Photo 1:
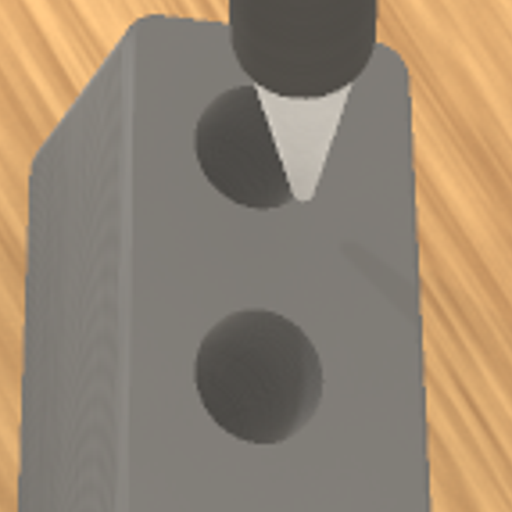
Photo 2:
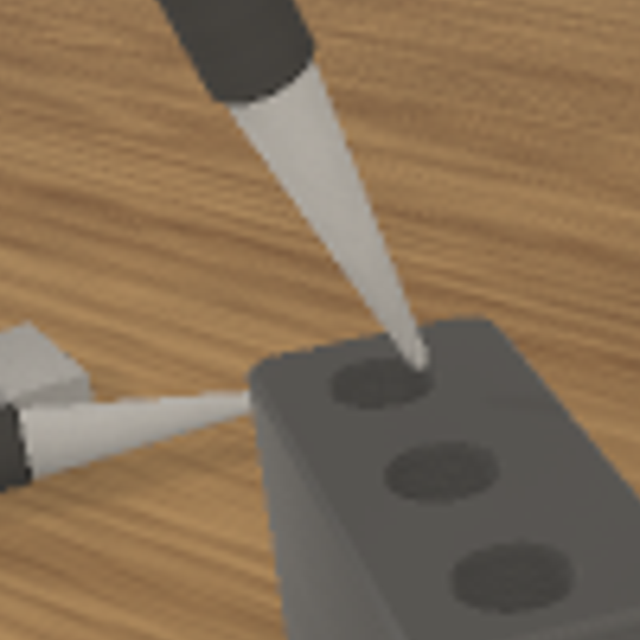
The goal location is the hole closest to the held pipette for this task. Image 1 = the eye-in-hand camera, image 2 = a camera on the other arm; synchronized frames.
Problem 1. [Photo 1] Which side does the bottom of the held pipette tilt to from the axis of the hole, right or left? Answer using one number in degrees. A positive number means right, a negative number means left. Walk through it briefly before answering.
Bottom at [303, 191]
30 mm back along its center line: [303, 84]
If it were straight, that would be at [409, 90]
The difference has a component of 100.5 px left
At about 9.75 px/mm, that's 100.5 / 9.75 = 10.3 mm
Its rear end leans asin(10.3 / 30) = 20° that way, so its bottom points right
Answer: 20

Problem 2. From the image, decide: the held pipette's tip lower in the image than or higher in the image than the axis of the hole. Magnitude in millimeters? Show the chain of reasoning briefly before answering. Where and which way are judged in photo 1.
Bottom at [303, 191], hole at [256, 146]
Gap along the axis ≈ 4.7 mm
Pushed straight in, it lands at [288, 205]
Its miss has a component of 54.6 px down in the image
Scale that way ≈ 8.66 px/mm
Offset = 54.6 / 8.66 = 6.3 mm
Answer: 6.3 mm lower
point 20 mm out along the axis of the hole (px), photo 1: [319, 80]
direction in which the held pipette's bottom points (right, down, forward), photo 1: [0.00, 0.49, 0.87]
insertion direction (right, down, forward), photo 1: [-0.34, 0.46, 0.82]
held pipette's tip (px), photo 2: [420, 363]
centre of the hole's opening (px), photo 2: [382, 382]
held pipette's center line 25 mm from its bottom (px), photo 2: [331, 197]
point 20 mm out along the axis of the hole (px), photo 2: [365, 235]
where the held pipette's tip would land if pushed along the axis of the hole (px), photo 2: [424, 397]
